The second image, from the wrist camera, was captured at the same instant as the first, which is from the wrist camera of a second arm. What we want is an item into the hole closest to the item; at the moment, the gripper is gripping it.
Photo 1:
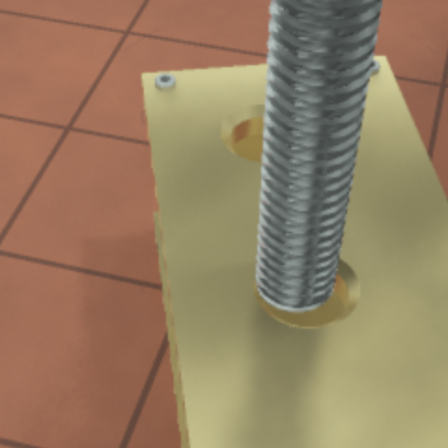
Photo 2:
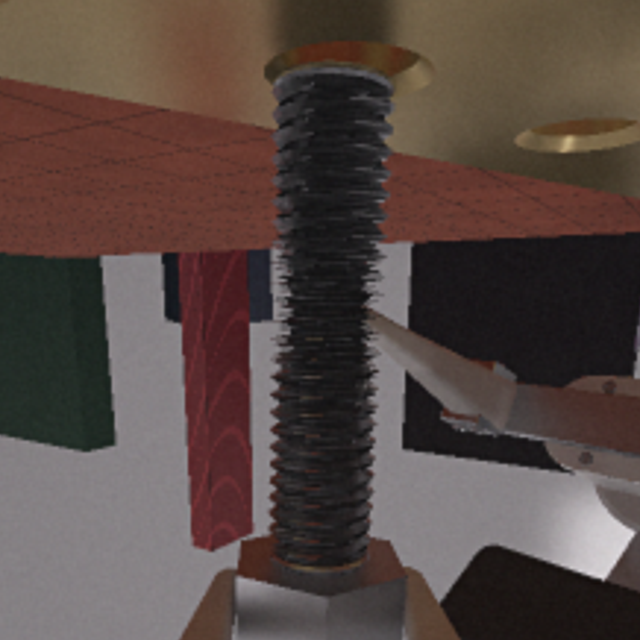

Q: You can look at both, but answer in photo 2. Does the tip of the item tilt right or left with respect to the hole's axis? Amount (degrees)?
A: right, 1°
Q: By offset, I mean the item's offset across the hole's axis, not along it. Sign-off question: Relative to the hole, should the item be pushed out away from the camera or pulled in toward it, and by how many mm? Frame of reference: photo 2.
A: In toward the camera, 1.6 mm
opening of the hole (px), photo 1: (306, 286)
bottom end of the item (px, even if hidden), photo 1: (294, 284)
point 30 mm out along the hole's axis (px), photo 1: (324, 164)
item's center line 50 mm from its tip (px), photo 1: (321, 47)
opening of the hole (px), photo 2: (349, 75)
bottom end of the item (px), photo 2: (334, 82)
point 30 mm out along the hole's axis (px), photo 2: (343, 323)
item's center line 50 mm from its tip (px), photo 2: (322, 463)
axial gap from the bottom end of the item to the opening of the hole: 0.3 mm
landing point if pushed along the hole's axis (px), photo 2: (334, 80)
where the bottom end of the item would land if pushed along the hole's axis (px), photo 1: (294, 285)
